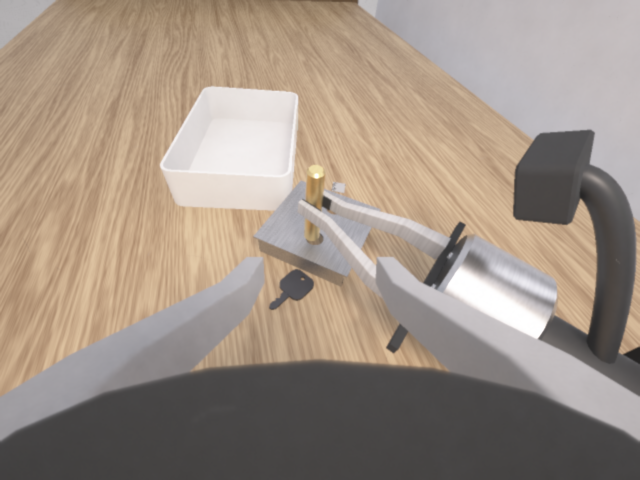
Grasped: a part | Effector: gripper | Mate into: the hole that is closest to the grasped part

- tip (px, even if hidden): (311,236)
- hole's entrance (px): (314,238)
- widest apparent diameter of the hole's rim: 18 px
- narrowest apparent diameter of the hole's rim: 13 px
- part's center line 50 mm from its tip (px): (314,197)
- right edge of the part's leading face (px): (317,236)
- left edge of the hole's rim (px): (305,237)
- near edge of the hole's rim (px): (314,245)
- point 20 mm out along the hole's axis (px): (316,224)
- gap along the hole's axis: 7.8 mm
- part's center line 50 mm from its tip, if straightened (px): (314,196)
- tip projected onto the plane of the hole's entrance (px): (311,241)

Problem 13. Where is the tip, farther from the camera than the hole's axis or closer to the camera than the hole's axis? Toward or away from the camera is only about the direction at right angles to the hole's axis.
closer

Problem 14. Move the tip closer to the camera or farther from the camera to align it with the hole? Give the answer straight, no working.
farther

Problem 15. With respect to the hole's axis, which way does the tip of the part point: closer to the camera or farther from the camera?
farther

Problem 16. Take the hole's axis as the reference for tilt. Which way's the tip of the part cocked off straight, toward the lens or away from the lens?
Away
